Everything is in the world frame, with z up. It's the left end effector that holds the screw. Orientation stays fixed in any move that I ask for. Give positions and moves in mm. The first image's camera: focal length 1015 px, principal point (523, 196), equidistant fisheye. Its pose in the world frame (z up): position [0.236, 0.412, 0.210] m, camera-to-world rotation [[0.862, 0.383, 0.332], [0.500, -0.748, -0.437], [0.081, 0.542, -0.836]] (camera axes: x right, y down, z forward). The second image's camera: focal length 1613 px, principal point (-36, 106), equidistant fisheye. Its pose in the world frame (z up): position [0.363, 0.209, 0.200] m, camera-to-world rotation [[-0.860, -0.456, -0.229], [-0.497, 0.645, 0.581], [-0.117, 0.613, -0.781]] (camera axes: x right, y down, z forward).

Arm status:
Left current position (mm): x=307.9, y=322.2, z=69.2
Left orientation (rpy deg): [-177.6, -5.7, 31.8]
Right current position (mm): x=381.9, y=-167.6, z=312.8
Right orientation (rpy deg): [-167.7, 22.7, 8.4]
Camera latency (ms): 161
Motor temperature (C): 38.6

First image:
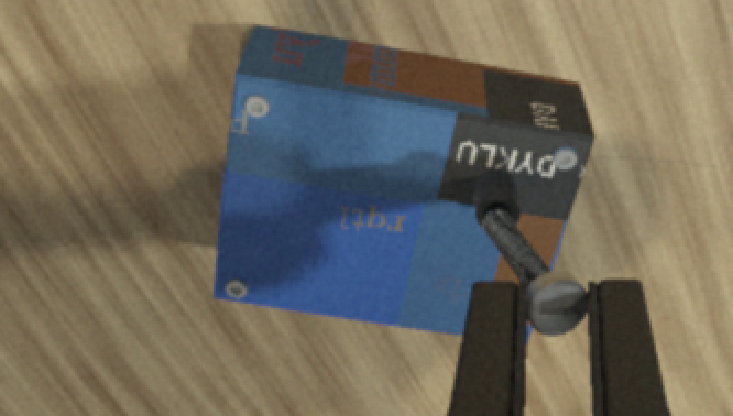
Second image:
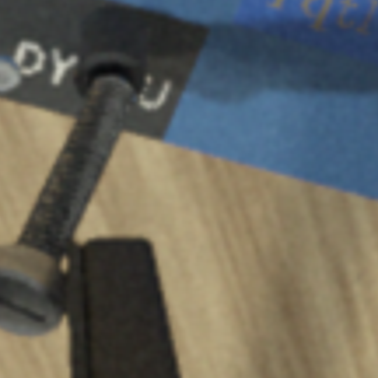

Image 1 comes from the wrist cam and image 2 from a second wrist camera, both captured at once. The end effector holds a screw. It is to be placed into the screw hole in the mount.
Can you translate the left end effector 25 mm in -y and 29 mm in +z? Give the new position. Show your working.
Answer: Now at x=307.9, y=322.2, z=69.2
Move by x=0.0, y=-25.0, z=29.0
x: 307.9 + 0.0 = 307.9
y: 322.2 - 25.0 = 297.2
z: 69.2 + 29.0 = 98.2
Final answer: x=307.9, y=297.2, z=98.2
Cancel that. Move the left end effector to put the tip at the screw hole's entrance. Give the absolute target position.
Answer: x=308.4, y=322.6, z=66.7
